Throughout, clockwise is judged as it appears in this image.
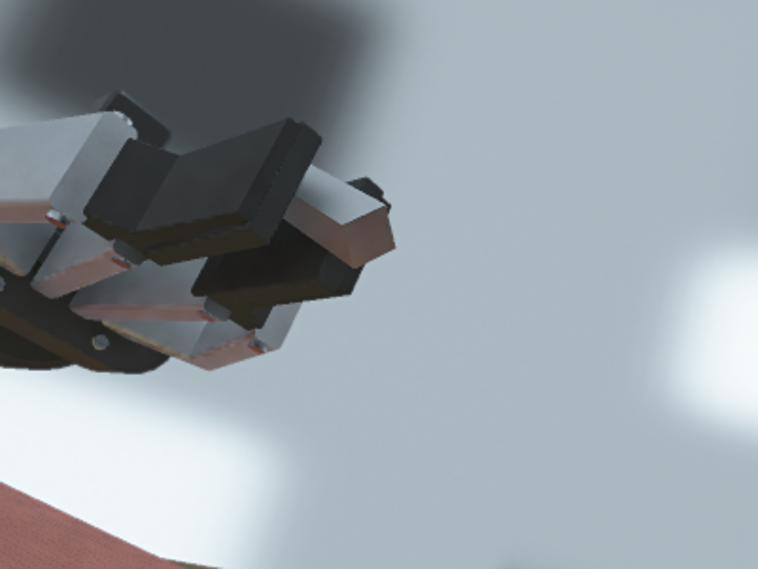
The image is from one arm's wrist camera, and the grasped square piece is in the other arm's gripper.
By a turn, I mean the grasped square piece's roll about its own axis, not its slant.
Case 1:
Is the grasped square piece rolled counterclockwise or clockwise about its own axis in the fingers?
Clockwise
